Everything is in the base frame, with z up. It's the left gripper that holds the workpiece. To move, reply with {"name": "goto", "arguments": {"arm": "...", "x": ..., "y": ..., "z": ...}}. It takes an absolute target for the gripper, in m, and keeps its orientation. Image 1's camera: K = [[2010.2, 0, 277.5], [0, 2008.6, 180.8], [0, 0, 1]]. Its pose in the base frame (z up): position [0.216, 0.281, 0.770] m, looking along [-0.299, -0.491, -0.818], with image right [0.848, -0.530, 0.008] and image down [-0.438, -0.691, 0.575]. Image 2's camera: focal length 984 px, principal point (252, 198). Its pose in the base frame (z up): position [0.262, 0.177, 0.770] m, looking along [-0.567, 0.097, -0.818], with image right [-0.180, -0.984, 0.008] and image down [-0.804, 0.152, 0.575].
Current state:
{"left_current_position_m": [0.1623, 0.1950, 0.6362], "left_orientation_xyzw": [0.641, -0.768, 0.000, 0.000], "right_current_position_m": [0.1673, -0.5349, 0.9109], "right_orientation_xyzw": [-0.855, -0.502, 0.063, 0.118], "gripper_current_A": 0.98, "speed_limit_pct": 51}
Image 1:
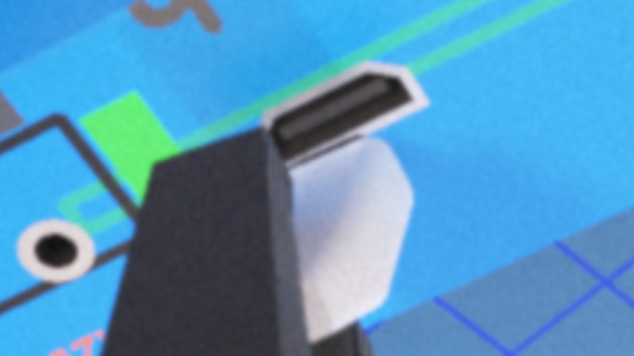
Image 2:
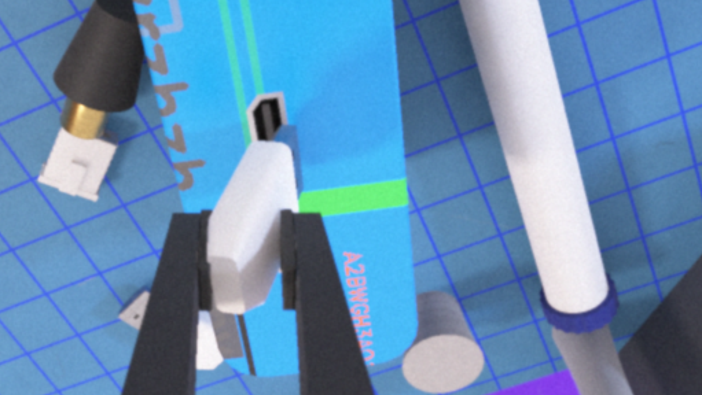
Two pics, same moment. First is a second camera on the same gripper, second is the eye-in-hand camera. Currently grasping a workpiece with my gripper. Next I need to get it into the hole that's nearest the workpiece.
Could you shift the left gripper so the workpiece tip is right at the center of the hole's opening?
{"name": "goto", "arguments": {"arm": "left", "x": 0.1655, "y": 0.1980, "z": 0.6324}}
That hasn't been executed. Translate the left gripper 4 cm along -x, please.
{"name": "goto", "arguments": {"arm": "left", "x": 0.1223, "y": 0.1950, "z": 0.6362}}
